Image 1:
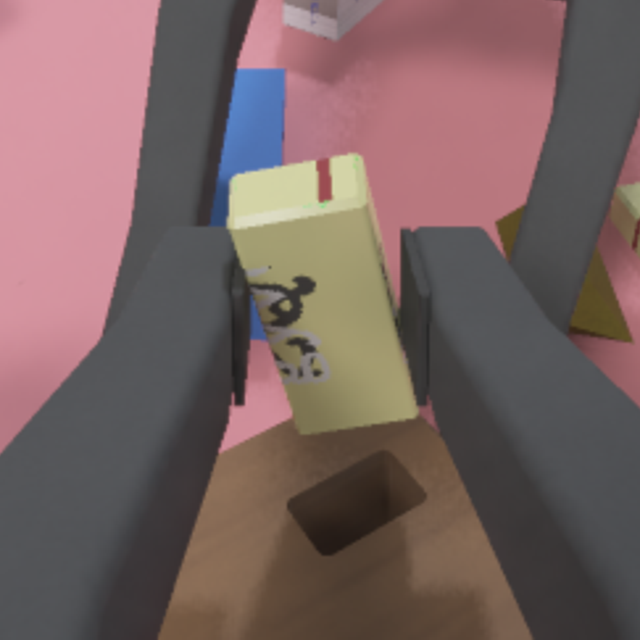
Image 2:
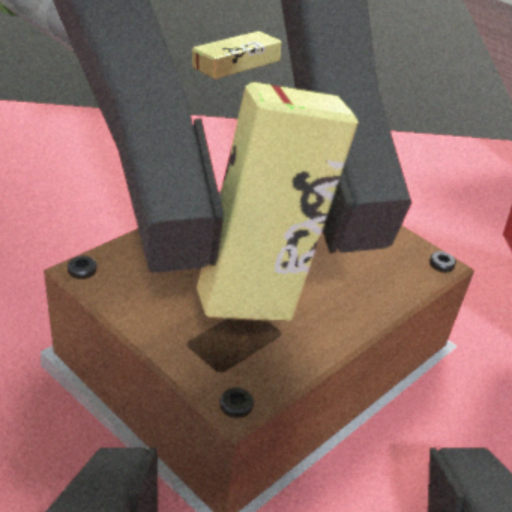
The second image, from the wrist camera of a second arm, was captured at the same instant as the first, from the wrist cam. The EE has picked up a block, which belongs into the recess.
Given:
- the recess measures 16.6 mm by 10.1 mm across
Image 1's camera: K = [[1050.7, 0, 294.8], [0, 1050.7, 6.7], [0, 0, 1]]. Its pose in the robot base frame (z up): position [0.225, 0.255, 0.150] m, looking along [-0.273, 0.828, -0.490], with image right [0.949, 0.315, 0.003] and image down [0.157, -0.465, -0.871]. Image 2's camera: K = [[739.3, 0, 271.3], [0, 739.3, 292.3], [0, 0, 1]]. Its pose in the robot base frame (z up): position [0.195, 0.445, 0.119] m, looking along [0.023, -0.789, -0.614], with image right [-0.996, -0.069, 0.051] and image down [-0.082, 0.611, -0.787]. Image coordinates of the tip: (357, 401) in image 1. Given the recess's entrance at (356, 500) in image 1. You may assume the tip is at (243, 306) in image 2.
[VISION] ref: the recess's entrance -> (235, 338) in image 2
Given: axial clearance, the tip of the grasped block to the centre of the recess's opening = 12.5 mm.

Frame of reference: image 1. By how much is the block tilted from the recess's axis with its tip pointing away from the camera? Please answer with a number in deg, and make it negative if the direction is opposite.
7

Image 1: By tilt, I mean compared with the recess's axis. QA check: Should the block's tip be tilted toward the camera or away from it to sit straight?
The tip should be tilted 7° toward the camera.

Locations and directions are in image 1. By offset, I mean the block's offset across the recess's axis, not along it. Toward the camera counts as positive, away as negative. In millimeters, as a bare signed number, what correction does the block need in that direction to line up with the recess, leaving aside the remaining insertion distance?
4.7

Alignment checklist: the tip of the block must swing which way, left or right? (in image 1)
left

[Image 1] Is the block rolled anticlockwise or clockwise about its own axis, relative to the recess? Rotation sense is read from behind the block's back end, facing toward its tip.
clockwise

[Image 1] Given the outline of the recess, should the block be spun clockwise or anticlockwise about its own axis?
anticlockwise
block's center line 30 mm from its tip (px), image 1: (309, 234)
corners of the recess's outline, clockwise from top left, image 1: (282, 502), (386, 446), (431, 498), (323, 560)
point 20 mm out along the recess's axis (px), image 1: (354, 385)
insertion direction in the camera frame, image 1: [0.04, 0.90, 0.42]
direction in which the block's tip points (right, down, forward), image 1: [0.22, 0.83, 0.51]
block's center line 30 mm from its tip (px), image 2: (289, 146)
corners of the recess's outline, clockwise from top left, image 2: (183, 343), (248, 305), (284, 333), (220, 375)
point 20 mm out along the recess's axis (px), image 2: (244, 255)
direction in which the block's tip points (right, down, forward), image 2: [-0.25, 0.82, 0.52]
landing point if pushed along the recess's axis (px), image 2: (237, 357)
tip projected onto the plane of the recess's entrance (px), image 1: (358, 470)

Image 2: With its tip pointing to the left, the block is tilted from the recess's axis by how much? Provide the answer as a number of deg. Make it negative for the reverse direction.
8

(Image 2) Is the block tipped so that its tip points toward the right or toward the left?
Its tip points toward the left.
